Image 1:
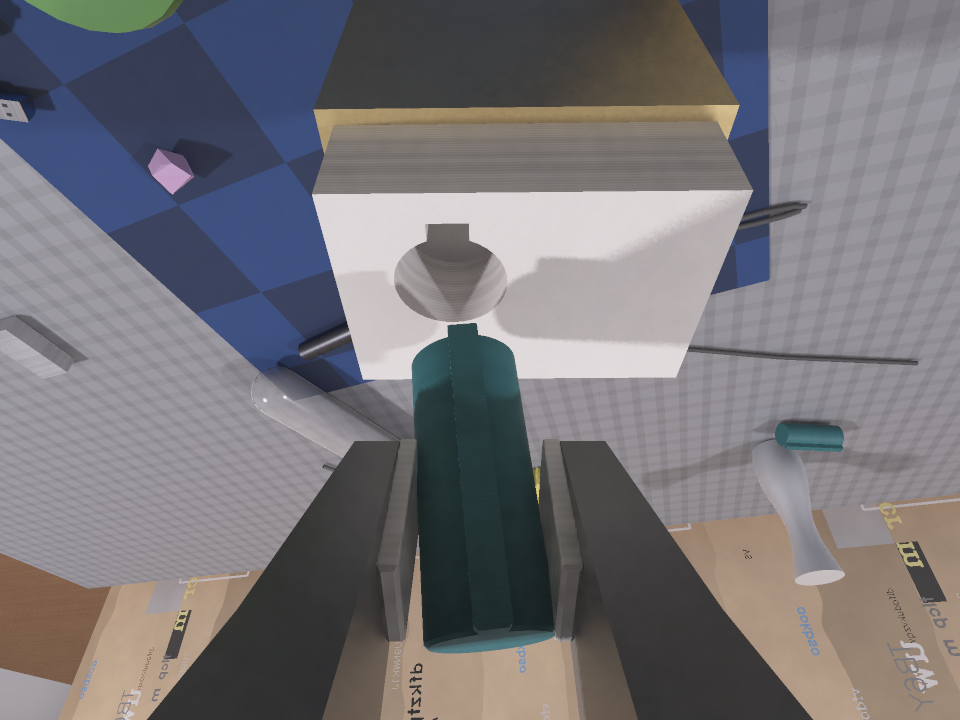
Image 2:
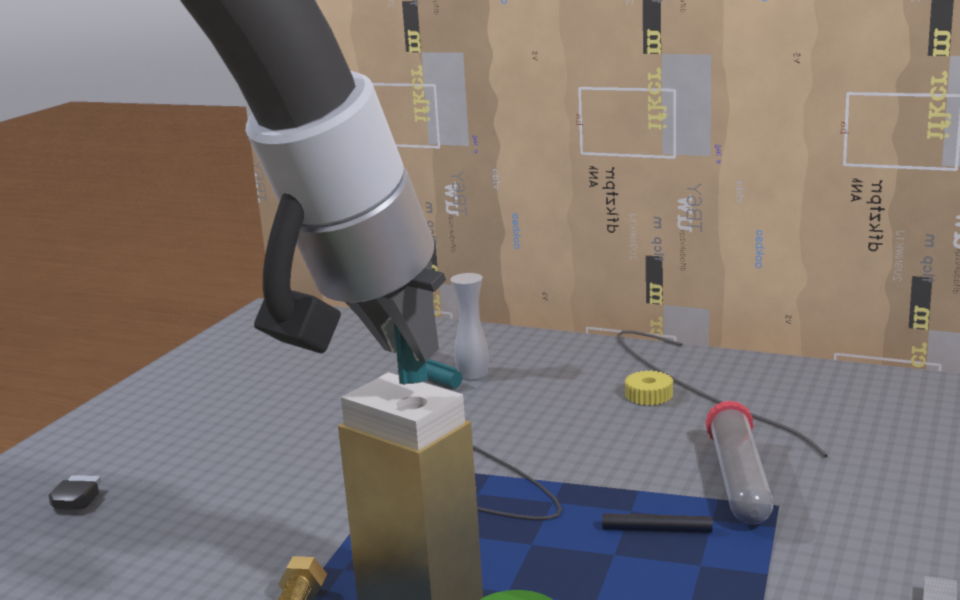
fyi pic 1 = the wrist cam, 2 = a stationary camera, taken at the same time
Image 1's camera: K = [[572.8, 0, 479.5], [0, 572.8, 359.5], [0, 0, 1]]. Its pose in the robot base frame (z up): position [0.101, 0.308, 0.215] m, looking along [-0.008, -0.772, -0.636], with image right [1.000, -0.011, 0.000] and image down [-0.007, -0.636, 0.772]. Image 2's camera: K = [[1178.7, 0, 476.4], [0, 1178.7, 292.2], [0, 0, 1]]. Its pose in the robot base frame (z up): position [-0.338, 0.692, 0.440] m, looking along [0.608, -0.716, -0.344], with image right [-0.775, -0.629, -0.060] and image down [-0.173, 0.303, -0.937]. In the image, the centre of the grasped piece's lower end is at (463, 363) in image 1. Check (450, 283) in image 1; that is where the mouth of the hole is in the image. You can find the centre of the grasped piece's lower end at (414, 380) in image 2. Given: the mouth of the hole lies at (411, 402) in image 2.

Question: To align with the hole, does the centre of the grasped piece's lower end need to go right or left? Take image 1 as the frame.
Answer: left
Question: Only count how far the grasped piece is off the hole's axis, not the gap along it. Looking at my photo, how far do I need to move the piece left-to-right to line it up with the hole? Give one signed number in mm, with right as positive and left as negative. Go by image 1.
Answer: -2.4 mm
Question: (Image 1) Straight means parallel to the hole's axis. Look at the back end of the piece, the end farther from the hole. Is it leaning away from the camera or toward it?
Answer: Away
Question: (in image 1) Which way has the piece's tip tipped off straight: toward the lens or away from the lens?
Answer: Toward the lens, by 6°.
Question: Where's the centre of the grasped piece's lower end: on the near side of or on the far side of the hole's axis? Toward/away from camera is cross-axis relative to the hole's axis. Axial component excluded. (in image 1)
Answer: far side
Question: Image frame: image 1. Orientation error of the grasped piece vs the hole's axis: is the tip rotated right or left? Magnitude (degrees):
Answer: 6° left
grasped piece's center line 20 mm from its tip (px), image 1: (475, 488)
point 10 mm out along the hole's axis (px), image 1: (448, 329)
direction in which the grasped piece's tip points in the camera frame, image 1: [-0.10, -0.83, 0.55]
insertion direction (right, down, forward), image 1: [0.00, -0.77, 0.64]
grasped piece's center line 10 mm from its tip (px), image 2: (412, 363)
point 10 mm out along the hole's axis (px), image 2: (410, 387)
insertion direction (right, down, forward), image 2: [0.06, 0.94, 0.34]
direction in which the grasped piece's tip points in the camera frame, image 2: [0.07, 0.98, 0.20]
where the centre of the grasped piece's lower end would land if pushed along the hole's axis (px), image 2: (415, 398)
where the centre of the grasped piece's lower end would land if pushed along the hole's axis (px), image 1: (464, 307)
